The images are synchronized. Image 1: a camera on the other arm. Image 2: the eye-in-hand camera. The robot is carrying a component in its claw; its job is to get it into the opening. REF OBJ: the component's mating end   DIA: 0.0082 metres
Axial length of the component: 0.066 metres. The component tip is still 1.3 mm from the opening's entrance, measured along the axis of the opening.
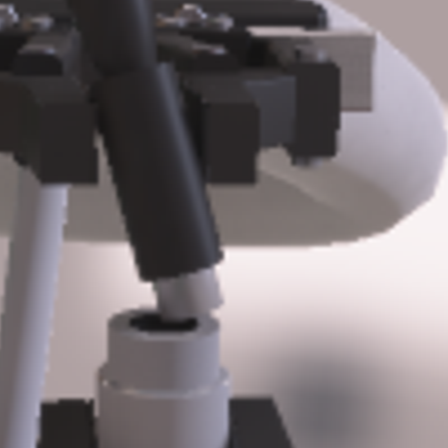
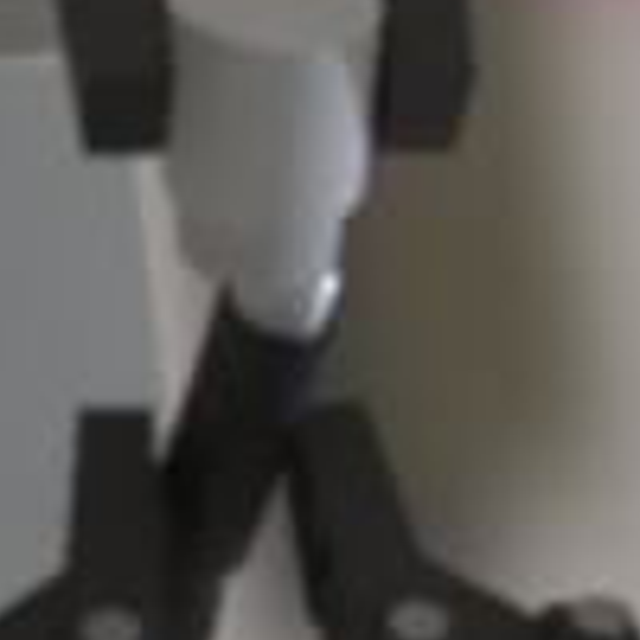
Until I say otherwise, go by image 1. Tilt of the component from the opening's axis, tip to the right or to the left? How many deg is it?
16 degrees right

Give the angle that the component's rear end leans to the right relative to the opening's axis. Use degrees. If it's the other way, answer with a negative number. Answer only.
-16

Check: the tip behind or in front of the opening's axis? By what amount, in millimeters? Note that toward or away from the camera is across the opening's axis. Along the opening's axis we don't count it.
1.0 mm behind

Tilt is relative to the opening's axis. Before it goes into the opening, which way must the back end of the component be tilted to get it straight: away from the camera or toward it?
The back end must be tilted 6° toward the camera.

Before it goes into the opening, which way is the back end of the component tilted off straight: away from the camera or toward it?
The back end is tilted 6° away from the camera.

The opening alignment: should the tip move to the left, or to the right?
Left

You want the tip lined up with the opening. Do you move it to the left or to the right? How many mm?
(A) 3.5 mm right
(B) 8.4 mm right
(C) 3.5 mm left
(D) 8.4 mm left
C
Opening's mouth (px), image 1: [164, 323]
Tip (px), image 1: [192, 311]
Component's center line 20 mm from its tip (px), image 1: [152, 156]
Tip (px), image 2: [296, 256]
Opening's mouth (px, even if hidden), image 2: [255, 241]
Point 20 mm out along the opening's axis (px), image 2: [240, 419]
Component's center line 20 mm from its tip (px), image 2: [228, 447]
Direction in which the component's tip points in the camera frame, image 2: [0.22, -0.85, -0.47]
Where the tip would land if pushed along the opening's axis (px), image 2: [297, 244]
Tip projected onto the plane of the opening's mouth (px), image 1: [192, 321]

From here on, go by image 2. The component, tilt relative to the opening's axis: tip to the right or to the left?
Right

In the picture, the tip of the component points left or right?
right
